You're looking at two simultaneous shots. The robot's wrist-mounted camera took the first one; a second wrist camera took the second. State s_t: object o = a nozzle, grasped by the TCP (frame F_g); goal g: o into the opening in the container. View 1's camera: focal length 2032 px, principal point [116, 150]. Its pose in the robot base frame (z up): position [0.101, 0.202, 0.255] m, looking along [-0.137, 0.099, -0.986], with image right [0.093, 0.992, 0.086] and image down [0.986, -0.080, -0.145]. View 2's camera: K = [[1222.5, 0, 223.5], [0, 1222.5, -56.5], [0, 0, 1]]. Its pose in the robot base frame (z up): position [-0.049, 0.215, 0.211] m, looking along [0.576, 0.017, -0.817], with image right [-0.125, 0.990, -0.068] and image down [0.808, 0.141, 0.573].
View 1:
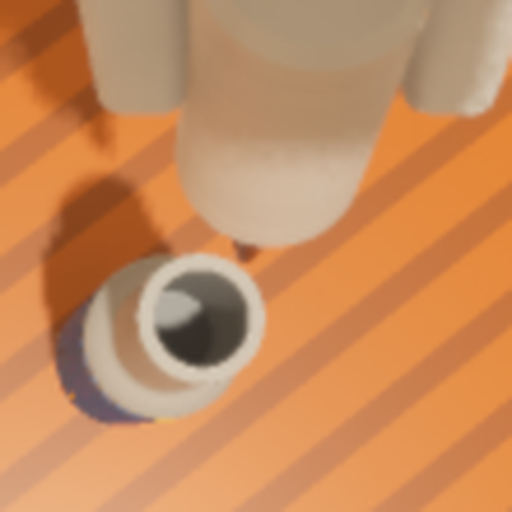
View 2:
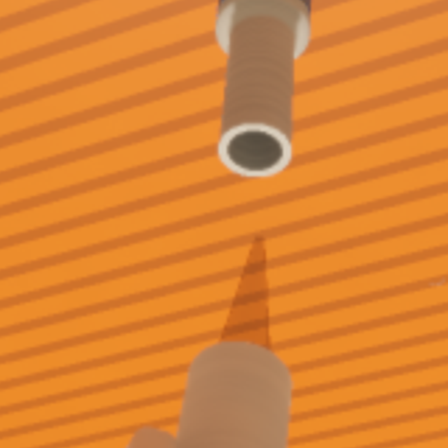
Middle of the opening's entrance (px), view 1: [201, 318]
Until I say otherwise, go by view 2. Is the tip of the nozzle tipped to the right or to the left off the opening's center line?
Right
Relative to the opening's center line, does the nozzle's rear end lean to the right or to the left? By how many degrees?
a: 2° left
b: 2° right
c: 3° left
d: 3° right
c
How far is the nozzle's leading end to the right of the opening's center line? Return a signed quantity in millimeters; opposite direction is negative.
2
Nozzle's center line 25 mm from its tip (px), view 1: [266, 165]
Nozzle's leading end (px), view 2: [259, 240]
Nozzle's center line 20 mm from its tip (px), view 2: [245, 338]
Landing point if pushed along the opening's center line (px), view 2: [265, 135]
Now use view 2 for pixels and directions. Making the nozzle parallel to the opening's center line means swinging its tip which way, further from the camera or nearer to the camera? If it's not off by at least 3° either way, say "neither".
Nearer
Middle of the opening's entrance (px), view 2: [254, 150]
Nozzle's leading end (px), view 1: [245, 254]
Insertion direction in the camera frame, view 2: [0.07, -0.57, 0.82]
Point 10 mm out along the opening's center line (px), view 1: [216, 311]
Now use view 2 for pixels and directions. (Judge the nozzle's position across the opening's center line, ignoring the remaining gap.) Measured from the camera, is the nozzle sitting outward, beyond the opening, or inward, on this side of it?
Inward
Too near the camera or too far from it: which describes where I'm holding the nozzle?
Too near the camera.
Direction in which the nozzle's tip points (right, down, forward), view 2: [0.12, -0.42, 0.90]
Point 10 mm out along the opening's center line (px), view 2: [251, 196]
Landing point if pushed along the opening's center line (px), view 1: [210, 277]
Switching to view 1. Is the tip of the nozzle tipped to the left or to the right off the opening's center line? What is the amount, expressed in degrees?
5° right
